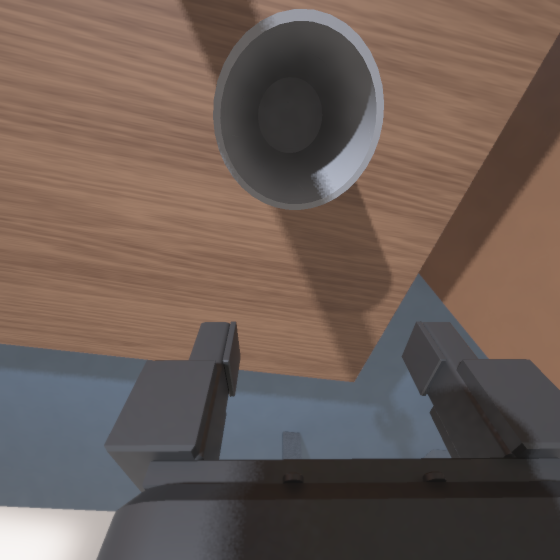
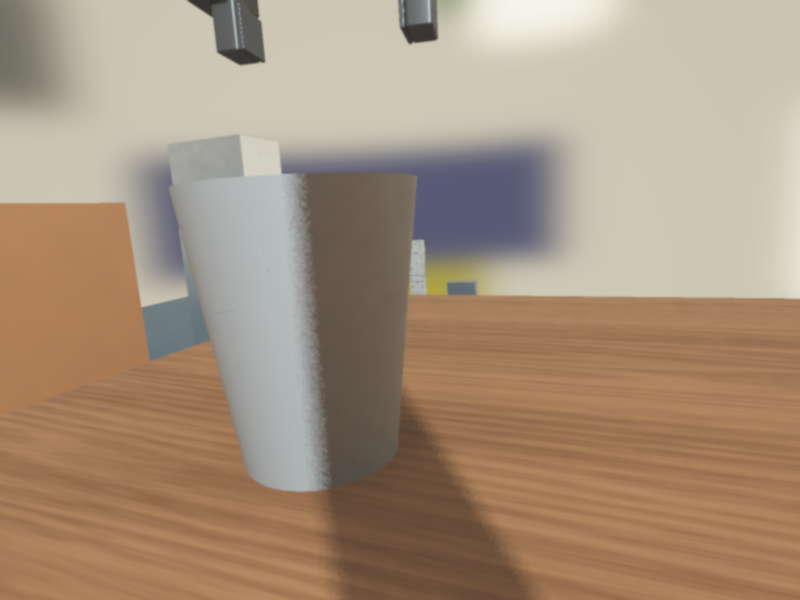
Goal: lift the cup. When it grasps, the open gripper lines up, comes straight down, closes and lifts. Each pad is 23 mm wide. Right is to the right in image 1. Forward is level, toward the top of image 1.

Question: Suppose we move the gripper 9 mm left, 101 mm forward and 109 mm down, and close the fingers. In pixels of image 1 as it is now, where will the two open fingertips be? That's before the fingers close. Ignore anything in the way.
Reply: (229, 72) and (362, 73)

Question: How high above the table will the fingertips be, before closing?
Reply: 61 mm

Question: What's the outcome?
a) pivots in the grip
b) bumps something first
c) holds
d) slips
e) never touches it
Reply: b

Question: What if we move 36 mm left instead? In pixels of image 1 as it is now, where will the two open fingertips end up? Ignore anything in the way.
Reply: (158, 340) and (329, 339)

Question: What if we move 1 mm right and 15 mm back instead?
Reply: (242, 361) and (400, 361)

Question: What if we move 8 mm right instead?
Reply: (255, 339) and (424, 339)

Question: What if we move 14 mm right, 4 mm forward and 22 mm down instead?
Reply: (270, 300) and (418, 300)
